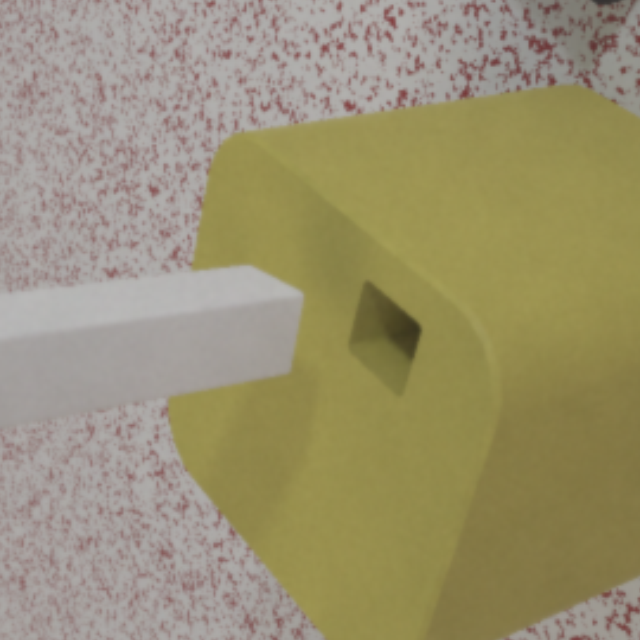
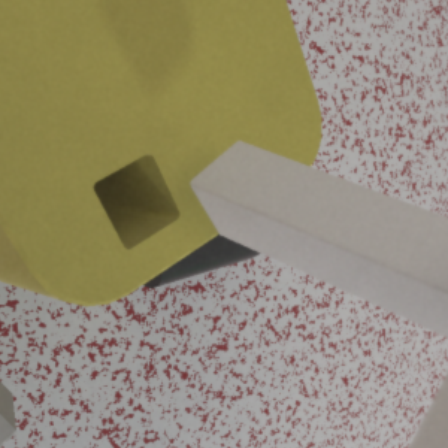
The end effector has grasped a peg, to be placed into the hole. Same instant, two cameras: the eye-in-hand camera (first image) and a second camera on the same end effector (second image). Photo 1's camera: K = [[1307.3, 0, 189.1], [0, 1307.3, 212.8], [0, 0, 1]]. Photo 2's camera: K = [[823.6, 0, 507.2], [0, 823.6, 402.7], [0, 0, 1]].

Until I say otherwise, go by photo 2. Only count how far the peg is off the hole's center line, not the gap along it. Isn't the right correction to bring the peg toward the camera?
Yes
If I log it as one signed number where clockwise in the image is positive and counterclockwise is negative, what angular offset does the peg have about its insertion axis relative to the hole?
-11°
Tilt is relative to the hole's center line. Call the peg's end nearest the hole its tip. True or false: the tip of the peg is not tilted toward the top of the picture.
False
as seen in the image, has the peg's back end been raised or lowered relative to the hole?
it's been lowered.
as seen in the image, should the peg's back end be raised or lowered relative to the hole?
it should be raised.
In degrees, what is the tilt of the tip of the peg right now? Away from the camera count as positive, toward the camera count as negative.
-2°
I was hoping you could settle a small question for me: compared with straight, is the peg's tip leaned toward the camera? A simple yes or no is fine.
Yes
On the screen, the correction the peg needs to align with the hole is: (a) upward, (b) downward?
(b) downward
